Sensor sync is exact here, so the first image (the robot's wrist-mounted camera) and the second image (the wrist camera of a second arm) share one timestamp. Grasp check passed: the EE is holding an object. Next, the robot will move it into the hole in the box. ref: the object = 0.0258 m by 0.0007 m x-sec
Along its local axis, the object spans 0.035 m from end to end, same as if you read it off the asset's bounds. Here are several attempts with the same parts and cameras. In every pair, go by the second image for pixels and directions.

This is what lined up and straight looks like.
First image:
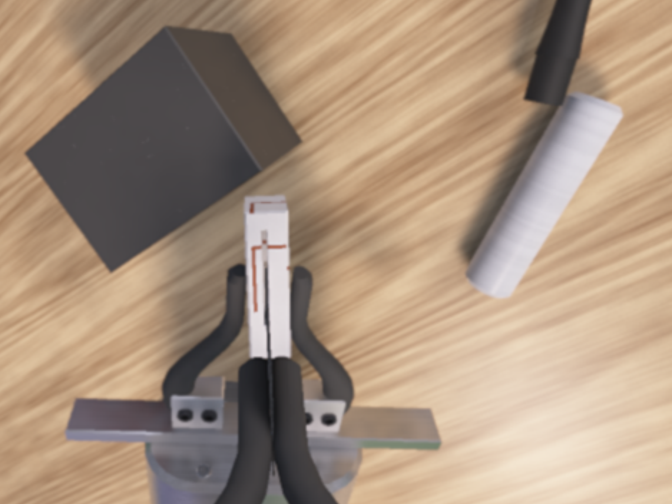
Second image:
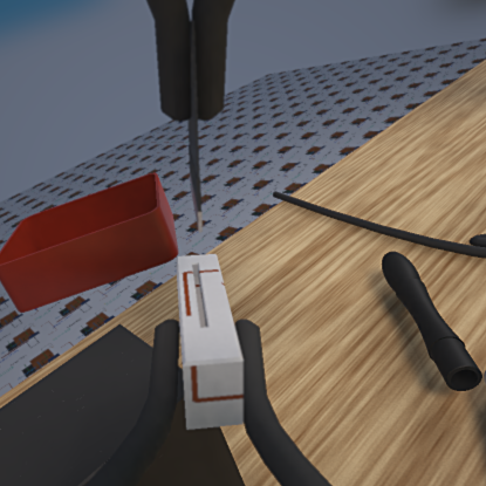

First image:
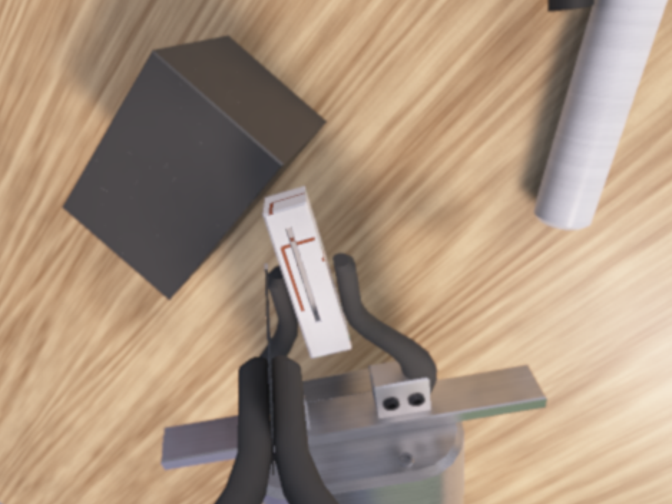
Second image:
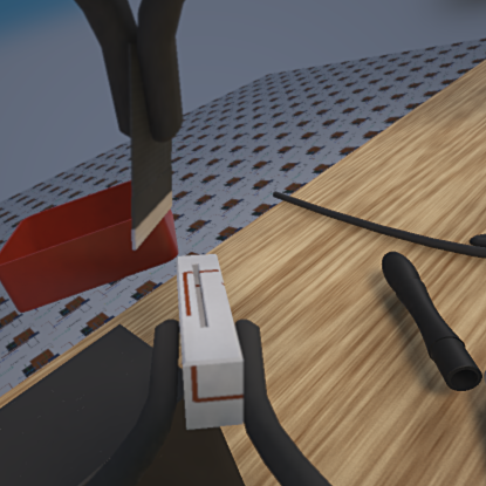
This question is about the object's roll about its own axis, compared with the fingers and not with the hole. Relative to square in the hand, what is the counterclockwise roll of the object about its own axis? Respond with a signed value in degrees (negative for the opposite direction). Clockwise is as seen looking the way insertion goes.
0
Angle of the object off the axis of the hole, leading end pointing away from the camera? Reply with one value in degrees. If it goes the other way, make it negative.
-2
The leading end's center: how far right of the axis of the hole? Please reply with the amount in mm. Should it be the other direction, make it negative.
-9
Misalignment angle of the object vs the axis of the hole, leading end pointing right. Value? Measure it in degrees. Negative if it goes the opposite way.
-4
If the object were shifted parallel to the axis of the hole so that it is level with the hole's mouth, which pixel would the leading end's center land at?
(160, 294)

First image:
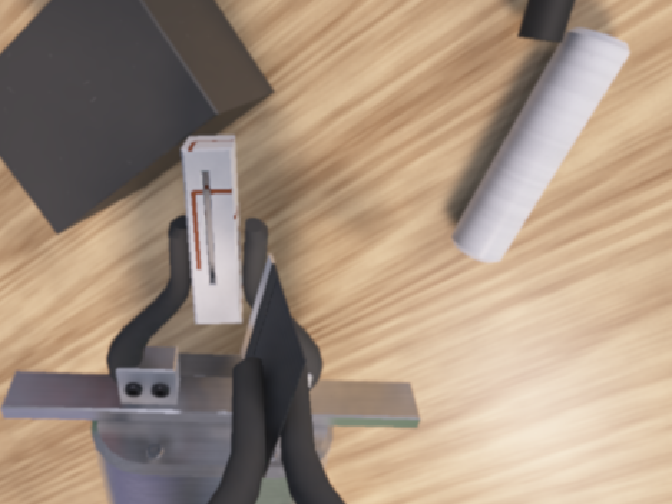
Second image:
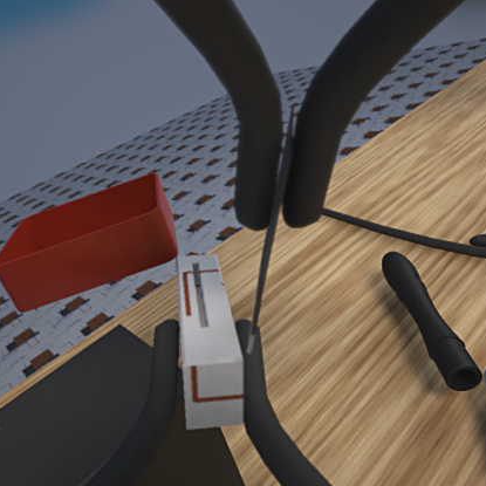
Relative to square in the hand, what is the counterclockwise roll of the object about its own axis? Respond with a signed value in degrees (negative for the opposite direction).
-16
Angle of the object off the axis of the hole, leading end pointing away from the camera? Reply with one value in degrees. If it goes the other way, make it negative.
+5
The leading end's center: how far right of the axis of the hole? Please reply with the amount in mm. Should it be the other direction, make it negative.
+12
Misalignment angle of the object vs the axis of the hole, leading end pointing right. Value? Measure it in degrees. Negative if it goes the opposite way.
-8
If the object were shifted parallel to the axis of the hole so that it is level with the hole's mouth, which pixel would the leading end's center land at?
(255, 330)

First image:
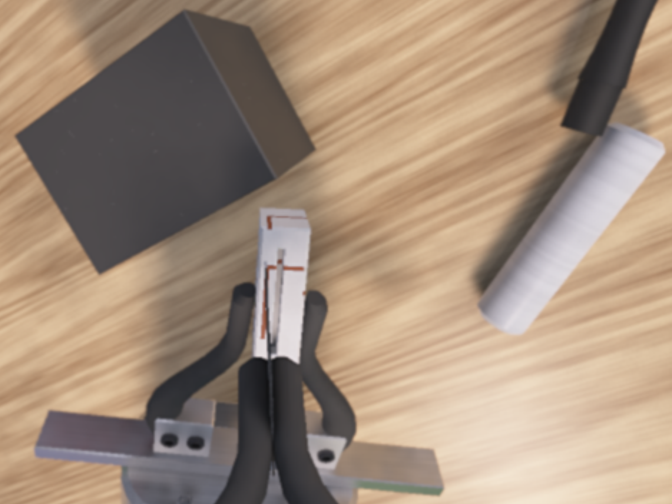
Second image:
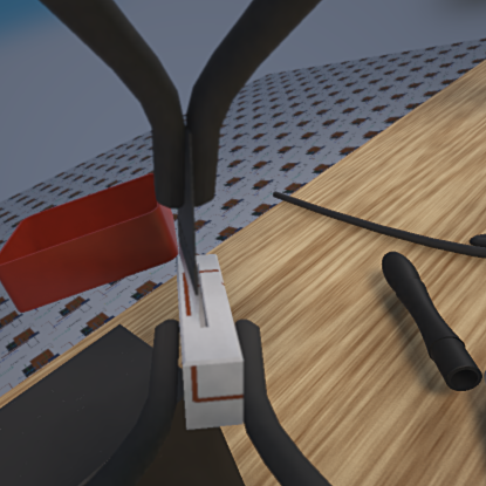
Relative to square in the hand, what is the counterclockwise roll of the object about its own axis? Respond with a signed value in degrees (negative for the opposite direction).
0
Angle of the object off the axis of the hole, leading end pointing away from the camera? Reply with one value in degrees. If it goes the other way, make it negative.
0
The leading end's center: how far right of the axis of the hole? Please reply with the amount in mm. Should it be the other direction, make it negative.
-2
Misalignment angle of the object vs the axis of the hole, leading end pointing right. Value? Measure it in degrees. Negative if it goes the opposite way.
0
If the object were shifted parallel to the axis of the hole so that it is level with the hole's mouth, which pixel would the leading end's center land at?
(188, 294)

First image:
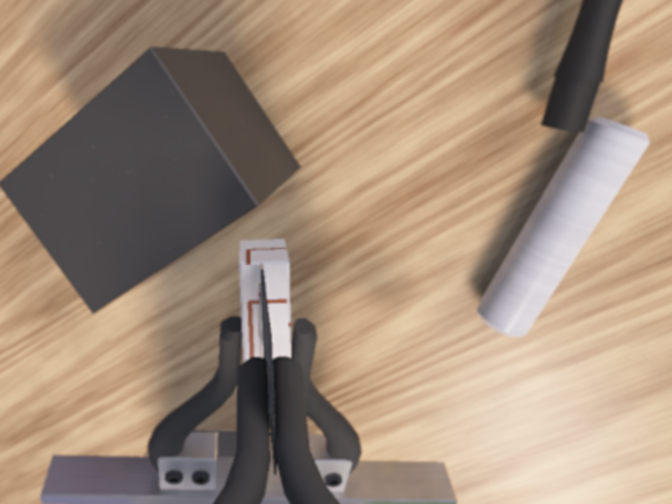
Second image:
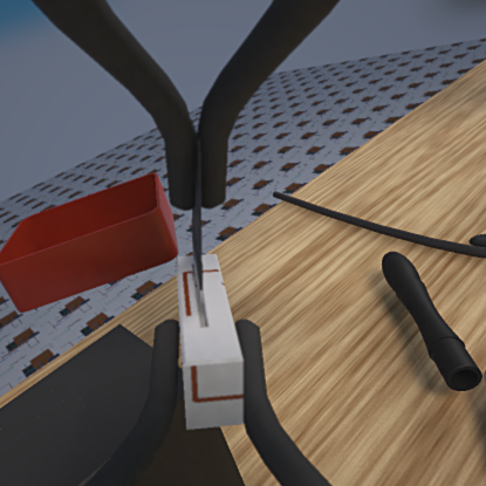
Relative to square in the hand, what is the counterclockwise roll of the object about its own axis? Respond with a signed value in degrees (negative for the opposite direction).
0
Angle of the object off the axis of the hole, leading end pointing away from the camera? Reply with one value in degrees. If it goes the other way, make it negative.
-1
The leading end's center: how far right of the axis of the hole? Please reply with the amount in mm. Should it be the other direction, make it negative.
0
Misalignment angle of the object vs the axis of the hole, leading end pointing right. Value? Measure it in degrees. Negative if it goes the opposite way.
-1
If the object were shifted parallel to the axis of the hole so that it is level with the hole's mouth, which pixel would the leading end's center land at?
(197, 279)
